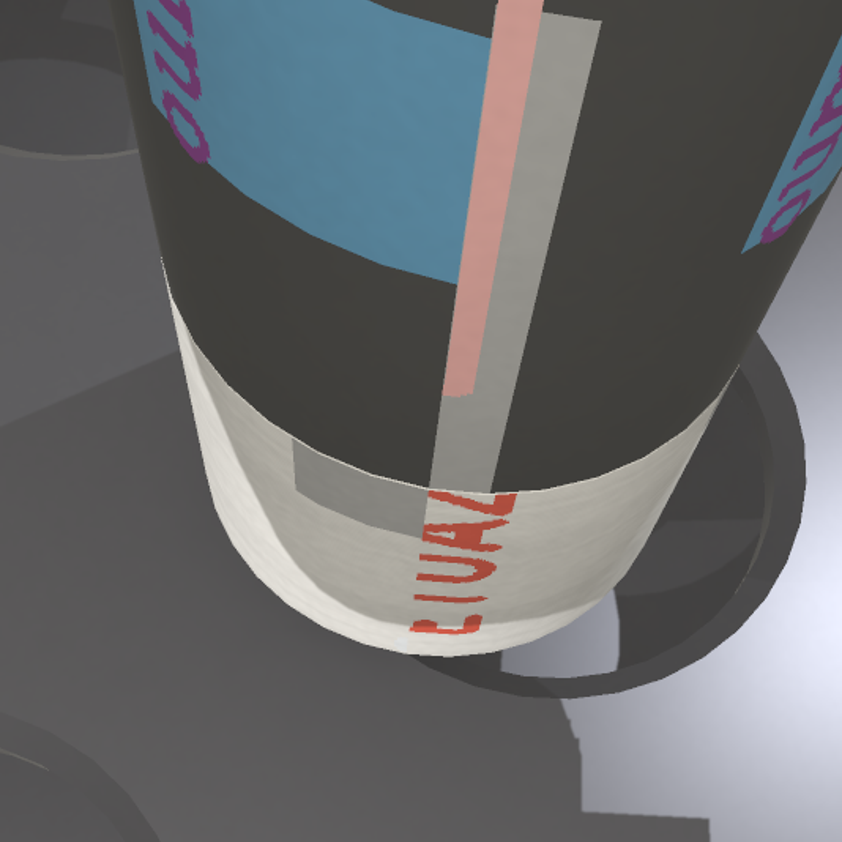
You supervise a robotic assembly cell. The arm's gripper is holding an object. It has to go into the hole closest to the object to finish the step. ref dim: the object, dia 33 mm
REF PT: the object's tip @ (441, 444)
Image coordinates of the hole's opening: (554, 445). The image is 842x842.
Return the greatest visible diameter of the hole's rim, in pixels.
463
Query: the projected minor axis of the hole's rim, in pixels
418
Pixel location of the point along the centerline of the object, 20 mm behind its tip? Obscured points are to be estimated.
(466, 278)
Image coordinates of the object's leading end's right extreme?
(661, 477)
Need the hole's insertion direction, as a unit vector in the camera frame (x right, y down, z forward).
[-0.13, 0.35, 0.93]
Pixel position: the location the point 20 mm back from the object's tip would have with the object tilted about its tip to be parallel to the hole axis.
(443, 298)
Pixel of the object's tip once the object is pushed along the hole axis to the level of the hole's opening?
(441, 453)
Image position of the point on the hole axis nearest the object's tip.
(556, 436)
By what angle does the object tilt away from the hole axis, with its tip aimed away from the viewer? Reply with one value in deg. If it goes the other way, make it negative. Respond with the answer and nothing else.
-5
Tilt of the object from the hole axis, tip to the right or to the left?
Left
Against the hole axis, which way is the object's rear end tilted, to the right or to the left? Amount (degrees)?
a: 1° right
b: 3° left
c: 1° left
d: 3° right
d
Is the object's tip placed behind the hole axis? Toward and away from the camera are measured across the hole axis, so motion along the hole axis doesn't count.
No
